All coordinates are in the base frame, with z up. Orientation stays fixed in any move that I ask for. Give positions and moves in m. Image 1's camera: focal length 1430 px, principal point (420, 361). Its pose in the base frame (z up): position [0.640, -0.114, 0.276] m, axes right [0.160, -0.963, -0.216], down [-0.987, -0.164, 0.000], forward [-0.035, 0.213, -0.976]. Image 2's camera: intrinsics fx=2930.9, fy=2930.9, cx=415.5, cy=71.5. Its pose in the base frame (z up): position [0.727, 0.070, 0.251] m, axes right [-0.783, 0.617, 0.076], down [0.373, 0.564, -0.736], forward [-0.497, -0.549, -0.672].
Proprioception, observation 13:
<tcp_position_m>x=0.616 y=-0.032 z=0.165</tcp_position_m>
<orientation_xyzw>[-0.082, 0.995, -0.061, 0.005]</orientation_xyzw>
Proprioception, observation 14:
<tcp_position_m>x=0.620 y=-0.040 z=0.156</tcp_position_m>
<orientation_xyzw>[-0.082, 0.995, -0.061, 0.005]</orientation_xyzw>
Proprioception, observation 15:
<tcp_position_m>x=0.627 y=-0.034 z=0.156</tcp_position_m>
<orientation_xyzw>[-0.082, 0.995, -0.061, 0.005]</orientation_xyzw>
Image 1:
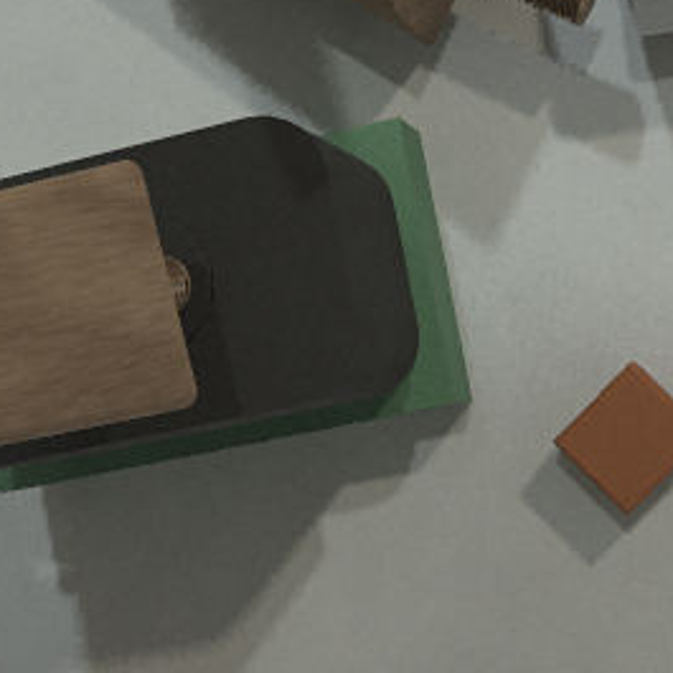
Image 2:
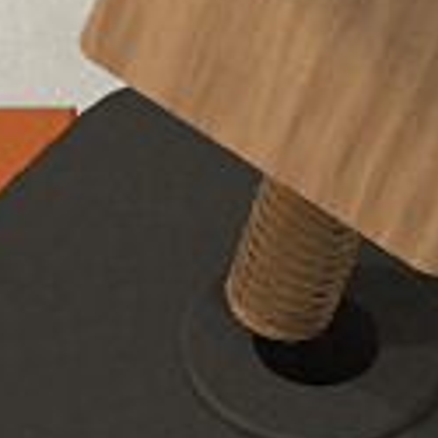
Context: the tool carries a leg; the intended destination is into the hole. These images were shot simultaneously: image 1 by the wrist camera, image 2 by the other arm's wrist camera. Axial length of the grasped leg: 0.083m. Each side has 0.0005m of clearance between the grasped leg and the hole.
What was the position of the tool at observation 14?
x=0.620 y=-0.040 z=0.156
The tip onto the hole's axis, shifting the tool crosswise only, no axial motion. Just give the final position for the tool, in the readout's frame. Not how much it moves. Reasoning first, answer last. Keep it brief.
Now at x=0.627 y=-0.034 z=0.156
Move by x=-0.001 y=0.004 z=0.000
x: 0.627 - 0.001 = 0.626
y: -0.034 + 0.004 = -0.030
z: 0.156 + 0.000 = 0.156
So: x=0.626 y=-0.030 z=0.156
